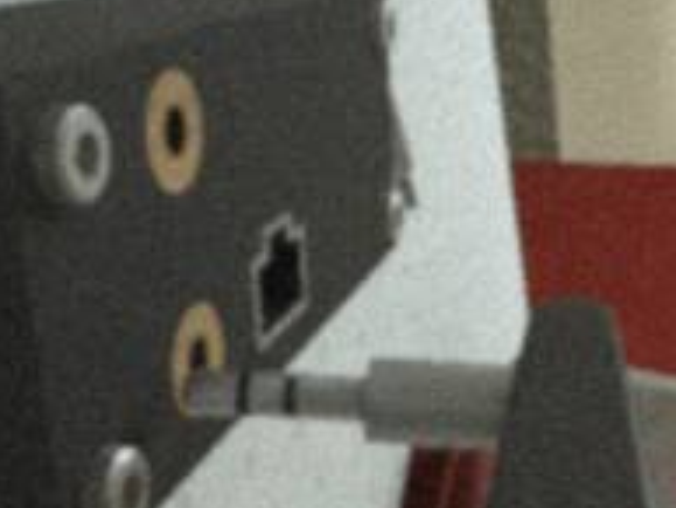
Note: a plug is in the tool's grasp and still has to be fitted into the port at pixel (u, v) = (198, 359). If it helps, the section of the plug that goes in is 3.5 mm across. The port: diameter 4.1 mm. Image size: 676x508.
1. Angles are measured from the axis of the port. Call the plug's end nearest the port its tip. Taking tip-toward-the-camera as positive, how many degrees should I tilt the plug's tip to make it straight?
-6 degrees

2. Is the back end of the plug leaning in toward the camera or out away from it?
away

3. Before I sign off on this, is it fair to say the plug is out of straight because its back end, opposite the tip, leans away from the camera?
Yes

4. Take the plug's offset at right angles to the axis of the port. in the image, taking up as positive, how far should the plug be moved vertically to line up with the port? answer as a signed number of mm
+2.5 mm

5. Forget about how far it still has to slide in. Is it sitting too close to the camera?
Yes

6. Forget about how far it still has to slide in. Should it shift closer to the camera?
No

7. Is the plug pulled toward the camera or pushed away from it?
pulled
